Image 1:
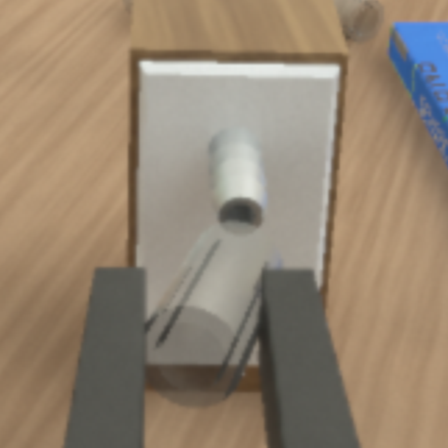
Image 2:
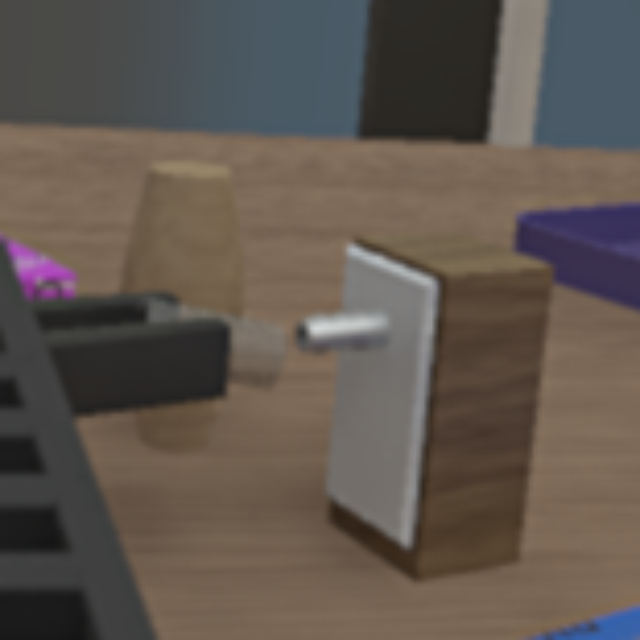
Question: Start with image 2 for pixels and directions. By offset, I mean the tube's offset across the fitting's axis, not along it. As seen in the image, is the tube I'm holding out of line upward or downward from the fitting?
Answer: downward

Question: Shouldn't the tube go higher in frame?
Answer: Yes

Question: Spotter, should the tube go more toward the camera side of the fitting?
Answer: Yes

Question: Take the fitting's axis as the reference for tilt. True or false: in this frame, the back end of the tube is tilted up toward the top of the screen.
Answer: True

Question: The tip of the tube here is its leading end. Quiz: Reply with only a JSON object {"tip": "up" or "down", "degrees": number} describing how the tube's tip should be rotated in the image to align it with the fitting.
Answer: {"tip": "up", "degrees": 16}

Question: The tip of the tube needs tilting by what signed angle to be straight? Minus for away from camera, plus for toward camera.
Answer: -10°

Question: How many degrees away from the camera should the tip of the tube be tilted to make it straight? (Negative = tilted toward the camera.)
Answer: 10°

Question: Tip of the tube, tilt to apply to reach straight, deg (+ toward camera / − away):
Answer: -10°
